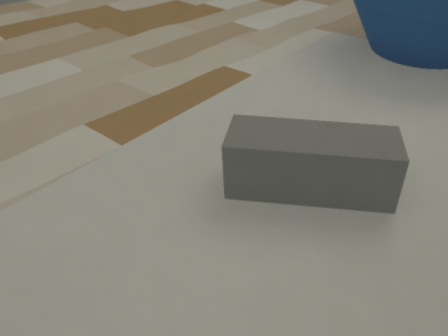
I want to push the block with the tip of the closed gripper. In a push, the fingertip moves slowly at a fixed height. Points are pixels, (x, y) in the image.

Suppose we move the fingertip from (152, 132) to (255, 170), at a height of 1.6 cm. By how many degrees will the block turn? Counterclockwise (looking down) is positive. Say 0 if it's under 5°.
8
